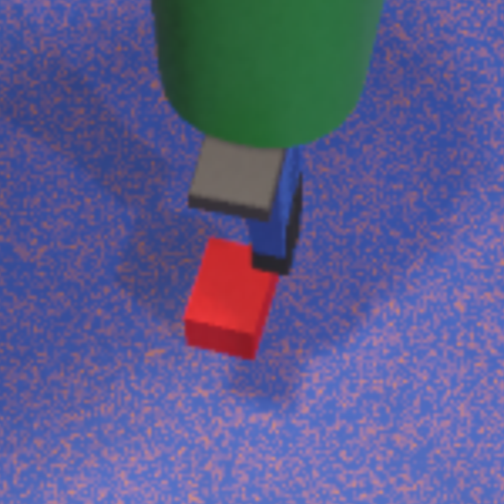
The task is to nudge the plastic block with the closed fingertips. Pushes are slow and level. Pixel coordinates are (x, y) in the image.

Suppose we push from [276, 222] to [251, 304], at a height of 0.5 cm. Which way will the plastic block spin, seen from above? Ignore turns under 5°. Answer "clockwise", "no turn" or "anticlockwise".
clockwise

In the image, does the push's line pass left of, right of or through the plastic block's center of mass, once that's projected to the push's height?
Right of it

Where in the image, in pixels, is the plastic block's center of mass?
[232, 299]

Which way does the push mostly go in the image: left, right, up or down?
down
